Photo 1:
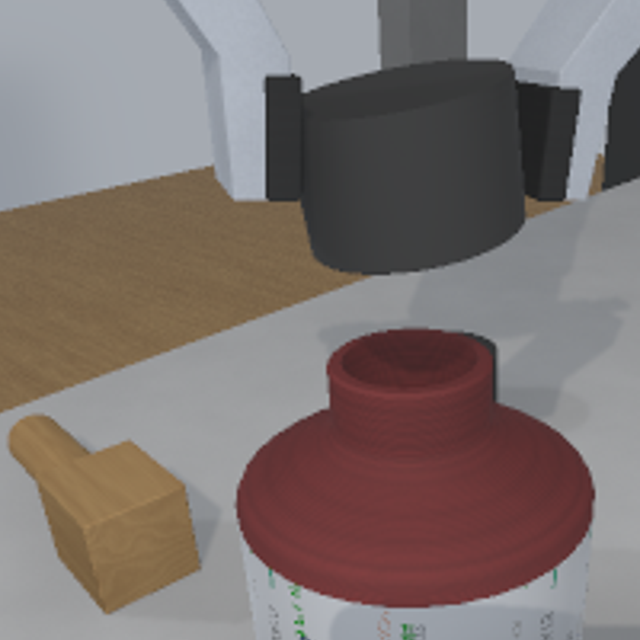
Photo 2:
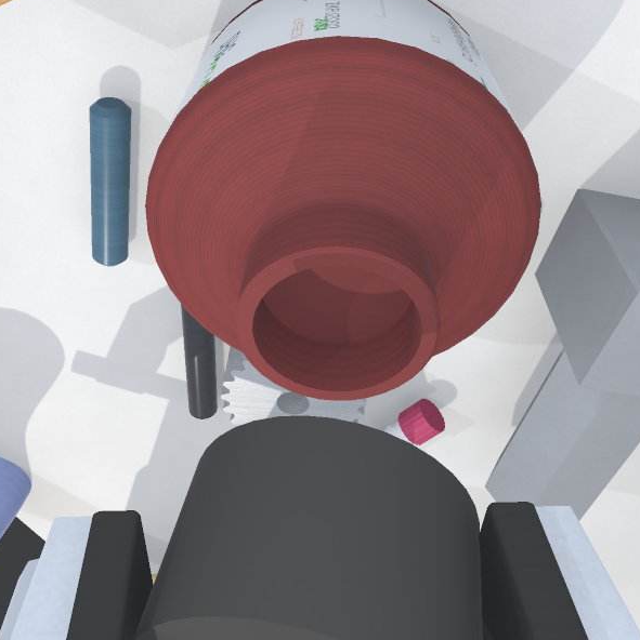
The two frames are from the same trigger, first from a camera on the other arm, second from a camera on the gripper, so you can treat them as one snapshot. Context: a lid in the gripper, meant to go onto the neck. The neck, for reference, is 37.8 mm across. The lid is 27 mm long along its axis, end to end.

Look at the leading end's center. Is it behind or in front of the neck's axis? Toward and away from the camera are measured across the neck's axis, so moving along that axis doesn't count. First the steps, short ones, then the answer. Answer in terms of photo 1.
Photo 1: leading end at [417, 231], neck at [409, 358]
Photo 2: leading end at [331, 509], neck at [336, 333]
Let g be the gap along the axis, d the offset away from photo 1's camera, and s the offset to the right in photo 1
s ≈ 2.5 mm
In photo 1 it looks 25.2 mm out along the axis: 0.92 g + 0.4 d = 25.2
In photo 2 it looks 26.7 mm out along the axis: 0.67 g - 0.69 d + 0.28 s = 26.7
Solving: g = 30.8 mm, d = -7.8 mm
Final answer: in front

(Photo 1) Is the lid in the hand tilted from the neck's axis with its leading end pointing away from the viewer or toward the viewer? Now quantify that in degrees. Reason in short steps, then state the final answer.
If it were straight, the lid would be seen about 75° from end-on
It's seen about 71° from end-on
Its back end leans 75 - 71 = 4° toward the viewer, so its leading end points away from the viewer
Final answer: 4° away

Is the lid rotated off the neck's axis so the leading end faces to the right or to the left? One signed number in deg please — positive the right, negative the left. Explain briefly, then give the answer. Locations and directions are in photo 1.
Leading end at [417, 231]
20 mm back along its center line: [401, 128]
If it were straight, that would be at [414, 125]
The difference has a component of 13.2 px to the left
At about 5.33 px/mm, that's 13.2 / 5.33 = 2.5 mm
Its back end leans asin(2.5 / 20) = 7° that way, so its leading end points to the right
Final answer: 7

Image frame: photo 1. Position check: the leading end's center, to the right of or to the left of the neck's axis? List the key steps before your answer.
Leading end at [417, 231], neck at [409, 358]
Gap along the axis ≈ 30.9 mm
Pushed straight on, it lands at [420, 372]
Its miss has a component of 11.2 px to the right
Scale that way ≈ 4.5 px/mm
Offset = 11.2 / 4.5 = 2.5 mm
Final answer: right
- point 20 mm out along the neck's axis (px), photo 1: [406, 272]
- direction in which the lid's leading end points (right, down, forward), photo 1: [0.17, 0.83, 0.54]
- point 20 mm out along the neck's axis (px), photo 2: [335, 418]
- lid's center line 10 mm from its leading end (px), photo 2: [320, 572]
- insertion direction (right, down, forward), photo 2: [0.09, -0.57, 0.81]
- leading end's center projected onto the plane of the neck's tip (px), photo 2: [333, 364]
